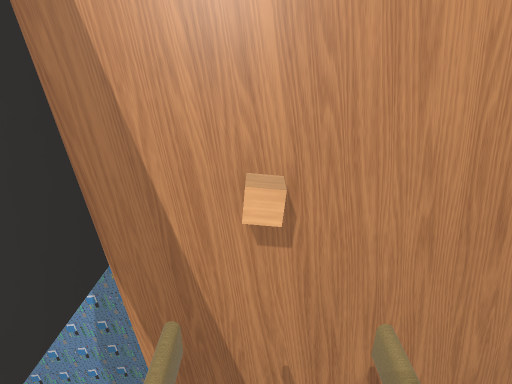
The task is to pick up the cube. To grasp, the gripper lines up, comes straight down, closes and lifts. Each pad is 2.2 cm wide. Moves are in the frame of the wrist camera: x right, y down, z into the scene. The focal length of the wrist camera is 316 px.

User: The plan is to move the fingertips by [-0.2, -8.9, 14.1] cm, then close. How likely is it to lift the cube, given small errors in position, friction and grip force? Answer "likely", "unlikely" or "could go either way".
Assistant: unlikely

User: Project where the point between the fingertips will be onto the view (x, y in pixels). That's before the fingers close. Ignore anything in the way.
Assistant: [264, 170]

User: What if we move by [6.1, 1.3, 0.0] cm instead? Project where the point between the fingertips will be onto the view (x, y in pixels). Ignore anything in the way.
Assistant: [408, 368]

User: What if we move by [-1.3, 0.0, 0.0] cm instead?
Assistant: [249, 340]
